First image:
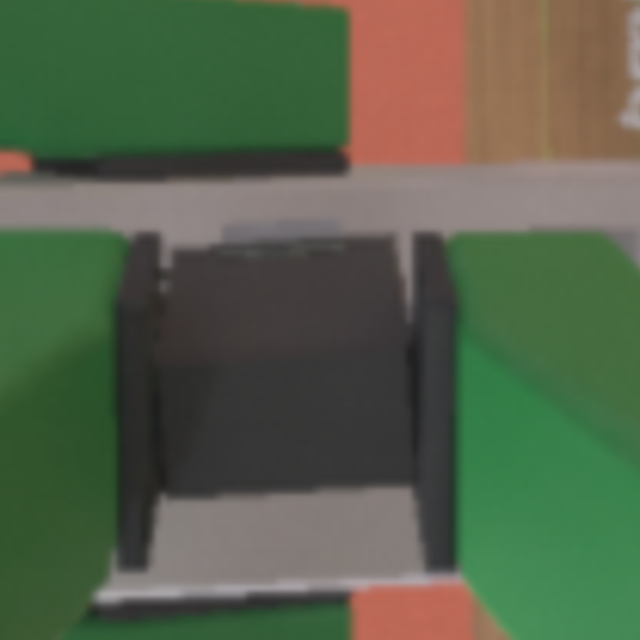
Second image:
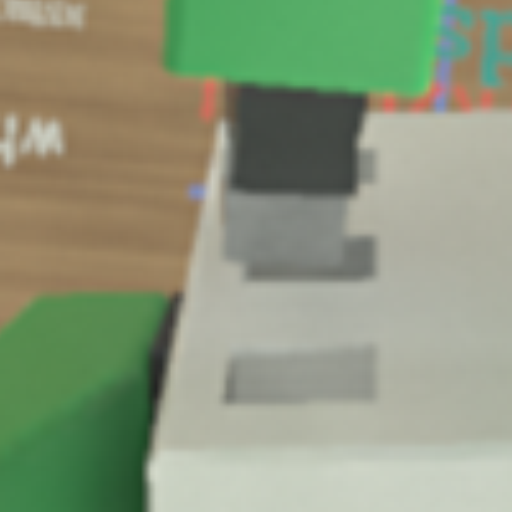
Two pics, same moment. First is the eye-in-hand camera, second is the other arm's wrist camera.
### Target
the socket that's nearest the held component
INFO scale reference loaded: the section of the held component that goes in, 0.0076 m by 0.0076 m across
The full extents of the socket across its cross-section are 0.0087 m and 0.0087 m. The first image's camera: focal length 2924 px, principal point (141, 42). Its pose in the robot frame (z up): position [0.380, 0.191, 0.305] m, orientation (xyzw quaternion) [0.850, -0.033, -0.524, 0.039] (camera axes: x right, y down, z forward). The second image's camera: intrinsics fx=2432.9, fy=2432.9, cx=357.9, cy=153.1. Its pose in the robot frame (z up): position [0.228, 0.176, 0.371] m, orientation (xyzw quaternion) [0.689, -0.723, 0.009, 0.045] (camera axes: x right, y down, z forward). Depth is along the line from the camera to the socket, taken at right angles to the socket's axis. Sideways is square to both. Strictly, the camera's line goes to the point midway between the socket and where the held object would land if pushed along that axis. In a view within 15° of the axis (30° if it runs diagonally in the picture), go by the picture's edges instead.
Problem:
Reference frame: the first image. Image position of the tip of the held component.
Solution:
(286, 276)

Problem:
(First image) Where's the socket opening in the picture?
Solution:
(299, 300)

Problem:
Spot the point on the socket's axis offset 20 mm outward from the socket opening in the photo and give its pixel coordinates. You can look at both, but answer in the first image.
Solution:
(388, 333)

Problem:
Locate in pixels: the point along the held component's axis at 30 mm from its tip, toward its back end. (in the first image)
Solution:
(286, 393)

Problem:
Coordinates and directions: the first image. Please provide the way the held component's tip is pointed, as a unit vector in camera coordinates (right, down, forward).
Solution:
[0.05, -0.13, 0.99]

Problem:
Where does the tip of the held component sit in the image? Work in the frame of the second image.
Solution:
(279, 232)

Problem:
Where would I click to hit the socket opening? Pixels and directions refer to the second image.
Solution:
(309, 258)

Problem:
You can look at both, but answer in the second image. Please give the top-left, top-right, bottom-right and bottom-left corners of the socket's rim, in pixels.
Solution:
(247, 237), (375, 234), (375, 280), (240, 282)

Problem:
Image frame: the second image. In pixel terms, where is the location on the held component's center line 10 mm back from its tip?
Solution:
(291, 101)

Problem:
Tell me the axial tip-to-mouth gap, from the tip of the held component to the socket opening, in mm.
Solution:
2.4 mm

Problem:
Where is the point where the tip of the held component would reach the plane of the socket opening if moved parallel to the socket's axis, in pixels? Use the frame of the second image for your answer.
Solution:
(280, 266)

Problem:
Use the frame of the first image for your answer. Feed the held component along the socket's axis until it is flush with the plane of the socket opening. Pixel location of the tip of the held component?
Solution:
(276, 273)

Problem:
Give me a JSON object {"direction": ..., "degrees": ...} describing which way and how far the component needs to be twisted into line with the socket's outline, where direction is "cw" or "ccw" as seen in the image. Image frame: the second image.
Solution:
{"direction": "cw", "degrees": 5}

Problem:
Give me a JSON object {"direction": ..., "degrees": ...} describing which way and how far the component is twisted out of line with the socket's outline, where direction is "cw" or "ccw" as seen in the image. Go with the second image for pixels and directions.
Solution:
{"direction": "ccw", "degrees": 5}

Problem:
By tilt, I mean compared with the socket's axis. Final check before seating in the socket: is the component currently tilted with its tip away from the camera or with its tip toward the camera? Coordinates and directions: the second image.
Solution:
It is tilted with its tip 15° away from the camera.

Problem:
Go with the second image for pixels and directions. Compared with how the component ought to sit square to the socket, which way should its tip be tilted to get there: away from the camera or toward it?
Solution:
Toward it

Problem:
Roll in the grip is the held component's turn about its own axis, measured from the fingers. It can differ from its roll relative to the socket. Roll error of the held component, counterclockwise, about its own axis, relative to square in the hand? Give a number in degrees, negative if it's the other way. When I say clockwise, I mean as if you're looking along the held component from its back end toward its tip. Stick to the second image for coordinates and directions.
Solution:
4

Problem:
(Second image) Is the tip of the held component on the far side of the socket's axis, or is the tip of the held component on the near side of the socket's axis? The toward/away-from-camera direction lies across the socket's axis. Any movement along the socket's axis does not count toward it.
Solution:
near side

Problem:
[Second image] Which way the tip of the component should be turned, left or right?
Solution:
It should be turned to the right.

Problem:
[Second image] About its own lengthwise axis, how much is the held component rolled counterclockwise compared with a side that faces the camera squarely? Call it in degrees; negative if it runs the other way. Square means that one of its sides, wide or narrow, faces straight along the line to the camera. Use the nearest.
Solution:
5

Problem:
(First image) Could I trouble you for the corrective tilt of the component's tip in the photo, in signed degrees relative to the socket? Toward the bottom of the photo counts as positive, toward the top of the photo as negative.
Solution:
+12°

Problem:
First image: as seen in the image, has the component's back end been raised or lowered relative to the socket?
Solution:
it's been lowered.

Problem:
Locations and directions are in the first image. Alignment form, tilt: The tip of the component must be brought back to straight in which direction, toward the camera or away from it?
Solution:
The tip must be brought back 12° toward the camera.

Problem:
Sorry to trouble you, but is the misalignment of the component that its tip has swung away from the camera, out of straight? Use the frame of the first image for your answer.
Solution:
Yes
